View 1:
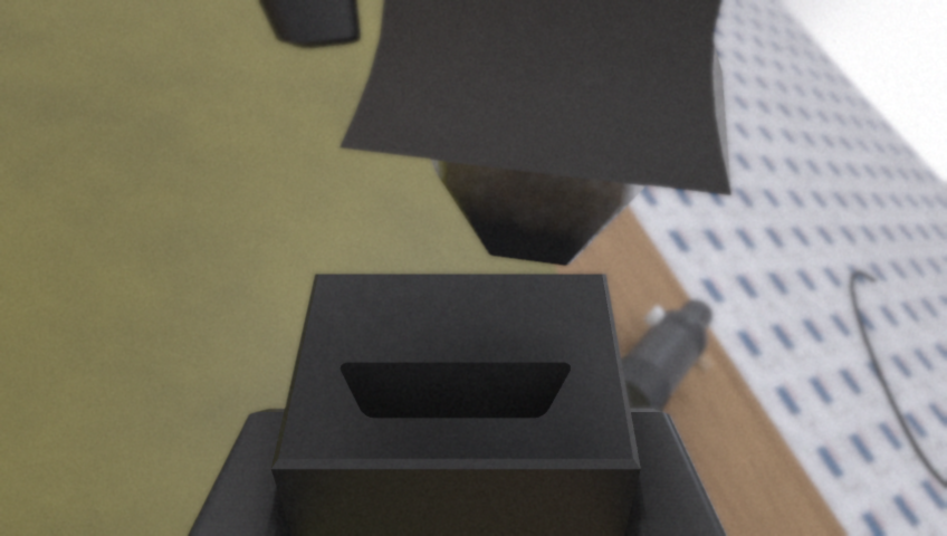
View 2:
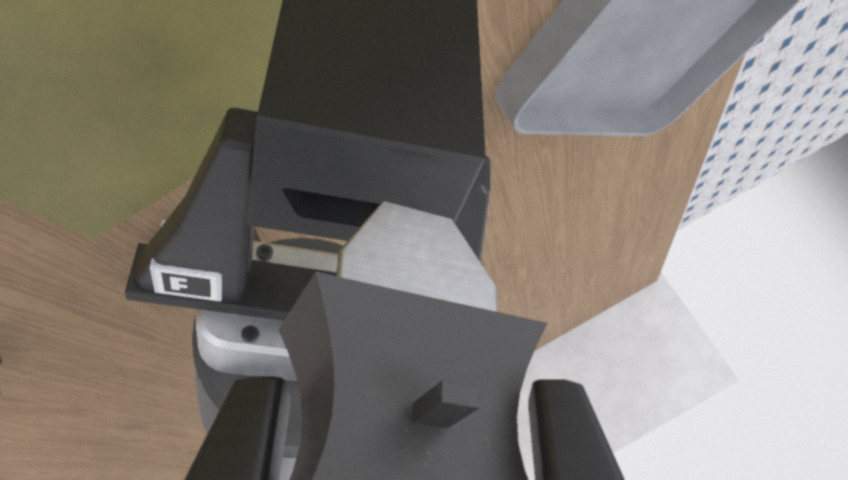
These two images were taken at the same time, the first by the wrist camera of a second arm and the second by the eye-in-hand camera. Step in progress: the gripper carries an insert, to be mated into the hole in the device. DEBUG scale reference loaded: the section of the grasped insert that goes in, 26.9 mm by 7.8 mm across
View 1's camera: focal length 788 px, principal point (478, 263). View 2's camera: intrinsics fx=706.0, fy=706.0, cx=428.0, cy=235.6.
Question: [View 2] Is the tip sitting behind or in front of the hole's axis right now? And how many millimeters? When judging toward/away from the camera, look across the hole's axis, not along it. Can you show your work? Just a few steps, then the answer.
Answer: View 2: tip at (414, 216), hole at (352, 212)
View 1: tip at (530, 250), hole at (454, 389)
Let g be the gap along the axis, d the offset away from view 2's camera, and s the offset to the right in view 2
s ≈ 10.9 mm
In view 2 it looks -0.4 mm out along the axis: 0.78 g + 0.62 d - 0.03 s = -0.4
In view 1 it looks 16.0 mm out along the axis: 0.62 g - 0.78 d + 0.09 s = 16.0
Solving: g = 9.3 mm, d = -11.8 mm
So: 11.8 mm in front
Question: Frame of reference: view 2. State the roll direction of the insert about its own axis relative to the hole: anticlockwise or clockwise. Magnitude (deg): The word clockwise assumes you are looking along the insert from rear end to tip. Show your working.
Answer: Across its tip, its midline runs from (379, 207) to (447, 224)
Matched to the hole, that would run from (377, 210) to (449, 221)
So it's rolled about 10° clockwise
So: 10° clockwise
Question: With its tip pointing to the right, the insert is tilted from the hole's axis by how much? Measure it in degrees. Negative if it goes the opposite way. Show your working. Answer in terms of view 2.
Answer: Tip at (414, 216)
30 mm back along its center line: (409, 385)
If it were straight, that would be at (409, 379)
The difference has a component of 0.9 px to the right
At about 6.89 px/mm, that's 0.9 / 6.89 = 0.1 mm
Its rear end leans asin(0.1 / 30) = 0° that way
So: 0
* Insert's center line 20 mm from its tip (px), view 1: (542, 111)
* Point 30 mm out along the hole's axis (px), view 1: (448, 176)
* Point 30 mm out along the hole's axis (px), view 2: (339, 355)
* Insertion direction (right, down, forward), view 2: [0.01, -0.80, 0.60]
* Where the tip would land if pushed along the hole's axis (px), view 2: (415, 174)
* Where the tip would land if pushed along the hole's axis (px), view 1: (526, 304)
